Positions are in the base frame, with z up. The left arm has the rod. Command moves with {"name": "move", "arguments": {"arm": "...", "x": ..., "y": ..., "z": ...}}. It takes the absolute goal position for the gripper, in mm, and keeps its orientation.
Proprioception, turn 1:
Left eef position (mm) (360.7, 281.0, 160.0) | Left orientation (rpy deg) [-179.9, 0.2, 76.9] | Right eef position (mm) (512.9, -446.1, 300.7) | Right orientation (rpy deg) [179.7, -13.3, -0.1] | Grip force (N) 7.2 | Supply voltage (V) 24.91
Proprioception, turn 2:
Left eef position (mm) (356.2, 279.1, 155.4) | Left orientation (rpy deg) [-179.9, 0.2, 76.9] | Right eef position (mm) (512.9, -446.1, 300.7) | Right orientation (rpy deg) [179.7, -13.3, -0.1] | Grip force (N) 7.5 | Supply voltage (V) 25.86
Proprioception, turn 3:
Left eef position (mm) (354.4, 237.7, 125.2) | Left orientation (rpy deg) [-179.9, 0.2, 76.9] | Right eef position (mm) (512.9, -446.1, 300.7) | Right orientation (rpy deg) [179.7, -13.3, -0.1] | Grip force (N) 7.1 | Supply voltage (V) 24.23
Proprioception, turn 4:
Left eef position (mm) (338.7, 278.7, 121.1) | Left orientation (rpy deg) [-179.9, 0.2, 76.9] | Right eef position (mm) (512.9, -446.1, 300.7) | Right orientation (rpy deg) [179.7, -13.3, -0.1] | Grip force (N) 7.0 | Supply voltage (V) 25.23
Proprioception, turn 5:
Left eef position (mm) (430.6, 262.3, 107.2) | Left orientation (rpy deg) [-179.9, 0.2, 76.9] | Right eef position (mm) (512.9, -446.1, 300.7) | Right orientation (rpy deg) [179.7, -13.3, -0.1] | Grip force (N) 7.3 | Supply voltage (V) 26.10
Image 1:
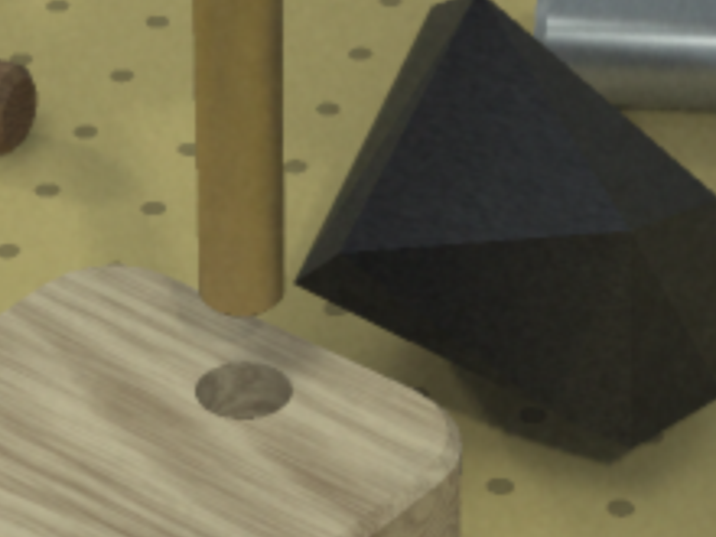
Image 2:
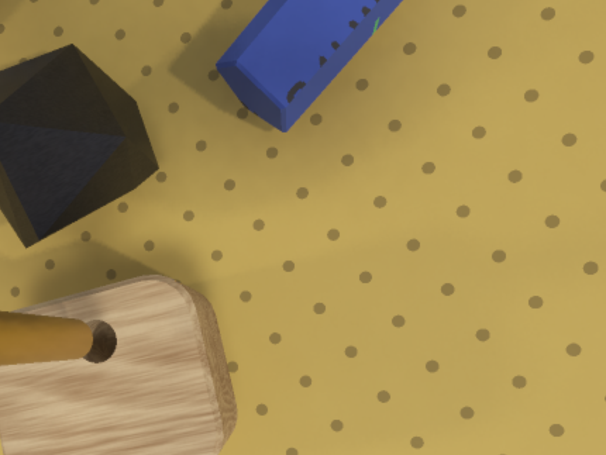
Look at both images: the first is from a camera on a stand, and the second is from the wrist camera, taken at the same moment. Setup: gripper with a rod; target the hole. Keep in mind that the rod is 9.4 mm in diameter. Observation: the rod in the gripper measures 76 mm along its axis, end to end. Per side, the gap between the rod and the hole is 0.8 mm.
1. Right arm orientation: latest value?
[179.7, -13.3, -0.1]
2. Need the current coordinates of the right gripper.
(512.9, -446.1, 300.7)
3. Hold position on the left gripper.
{"name": "move", "arguments": {"arm": "left", "x": 430.6, "y": 262.3, "z": 107.2}}
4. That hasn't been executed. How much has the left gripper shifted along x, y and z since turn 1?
(69.9, -18.7, -52.8)
